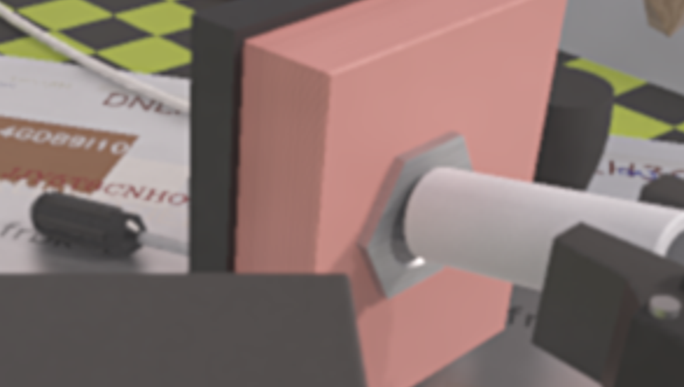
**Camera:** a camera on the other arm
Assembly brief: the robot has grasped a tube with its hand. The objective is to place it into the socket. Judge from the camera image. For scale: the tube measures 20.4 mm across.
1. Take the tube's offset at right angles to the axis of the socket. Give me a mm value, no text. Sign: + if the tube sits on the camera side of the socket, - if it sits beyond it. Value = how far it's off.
4.0
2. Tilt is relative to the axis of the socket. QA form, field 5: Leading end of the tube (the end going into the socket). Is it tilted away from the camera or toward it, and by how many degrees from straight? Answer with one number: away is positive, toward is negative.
6°
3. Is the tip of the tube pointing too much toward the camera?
No
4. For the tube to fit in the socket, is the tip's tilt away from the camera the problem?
Yes
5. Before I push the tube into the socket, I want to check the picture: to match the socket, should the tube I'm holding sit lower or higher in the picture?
lower
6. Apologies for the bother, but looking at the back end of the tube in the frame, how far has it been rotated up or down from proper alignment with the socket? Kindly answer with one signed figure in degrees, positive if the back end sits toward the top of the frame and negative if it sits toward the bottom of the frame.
+9°
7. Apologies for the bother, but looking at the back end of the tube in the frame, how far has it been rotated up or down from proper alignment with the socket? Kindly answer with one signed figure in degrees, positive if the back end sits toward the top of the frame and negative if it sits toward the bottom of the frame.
+9°
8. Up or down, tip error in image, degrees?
Down 9°
